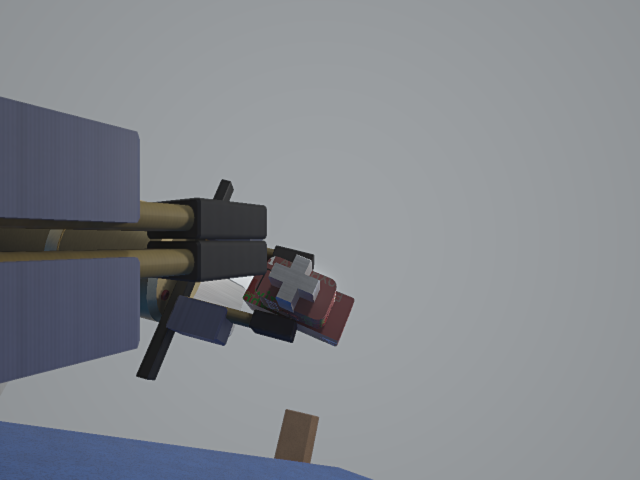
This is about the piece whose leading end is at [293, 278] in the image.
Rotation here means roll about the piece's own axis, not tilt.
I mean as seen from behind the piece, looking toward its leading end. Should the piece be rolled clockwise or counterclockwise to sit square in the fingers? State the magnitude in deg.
clockwise, 9°
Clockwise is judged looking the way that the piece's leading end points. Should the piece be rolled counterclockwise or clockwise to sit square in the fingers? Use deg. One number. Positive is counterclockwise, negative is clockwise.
-9
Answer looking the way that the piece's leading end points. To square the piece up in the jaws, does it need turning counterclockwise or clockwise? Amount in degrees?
clockwise, 9°
